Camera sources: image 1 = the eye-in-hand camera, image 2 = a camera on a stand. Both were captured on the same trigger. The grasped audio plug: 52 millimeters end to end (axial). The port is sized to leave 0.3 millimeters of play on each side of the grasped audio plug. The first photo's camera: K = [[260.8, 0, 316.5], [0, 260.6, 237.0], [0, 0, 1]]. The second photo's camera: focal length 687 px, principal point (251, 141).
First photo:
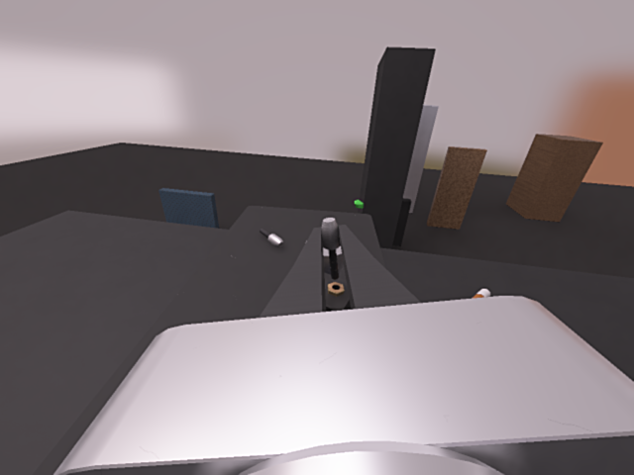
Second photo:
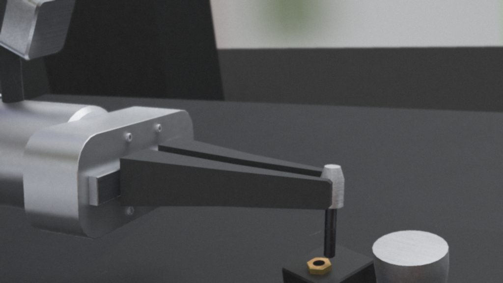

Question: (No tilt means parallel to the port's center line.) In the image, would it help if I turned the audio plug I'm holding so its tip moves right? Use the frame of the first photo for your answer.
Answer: No

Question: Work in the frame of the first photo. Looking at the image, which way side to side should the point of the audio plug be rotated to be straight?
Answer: Left

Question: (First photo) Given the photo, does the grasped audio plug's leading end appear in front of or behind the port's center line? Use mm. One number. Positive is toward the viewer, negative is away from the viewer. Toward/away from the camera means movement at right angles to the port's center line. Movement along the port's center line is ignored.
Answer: -6.2

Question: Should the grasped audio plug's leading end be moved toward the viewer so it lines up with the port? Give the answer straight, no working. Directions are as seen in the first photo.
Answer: Yes

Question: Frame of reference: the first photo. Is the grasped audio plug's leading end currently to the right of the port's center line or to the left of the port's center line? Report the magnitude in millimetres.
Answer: 1.4 mm left

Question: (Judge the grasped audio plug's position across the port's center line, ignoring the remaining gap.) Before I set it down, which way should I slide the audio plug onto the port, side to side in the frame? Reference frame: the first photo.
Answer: Right

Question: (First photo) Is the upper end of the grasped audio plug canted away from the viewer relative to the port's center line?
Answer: Yes

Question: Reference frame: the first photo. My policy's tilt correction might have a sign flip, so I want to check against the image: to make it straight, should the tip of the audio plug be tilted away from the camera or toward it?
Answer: The tip should be tilted away from the camera.
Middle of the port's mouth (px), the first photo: (336, 287)
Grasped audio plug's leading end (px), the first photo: (335, 278)
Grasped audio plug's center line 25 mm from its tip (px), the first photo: (332, 251)
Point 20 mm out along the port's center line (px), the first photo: (338, 267)
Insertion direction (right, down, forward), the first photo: [-0.05, 0.87, 0.48]
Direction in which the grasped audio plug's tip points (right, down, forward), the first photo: [0.12, 0.90, 0.41]
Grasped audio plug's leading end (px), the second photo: (329, 256)
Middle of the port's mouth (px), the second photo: (318, 263)
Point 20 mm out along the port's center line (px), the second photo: (315, 231)
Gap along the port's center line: 4.2 mm
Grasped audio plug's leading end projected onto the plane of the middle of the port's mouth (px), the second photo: (329, 263)
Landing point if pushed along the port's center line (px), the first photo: (334, 282)

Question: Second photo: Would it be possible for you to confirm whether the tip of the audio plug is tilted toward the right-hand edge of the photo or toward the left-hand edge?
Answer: It is tilted toward the left-hand edge.

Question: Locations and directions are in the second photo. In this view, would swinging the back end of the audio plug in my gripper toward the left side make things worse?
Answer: No

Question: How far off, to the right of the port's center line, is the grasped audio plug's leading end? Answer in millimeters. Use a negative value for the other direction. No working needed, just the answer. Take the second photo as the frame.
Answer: 6.2
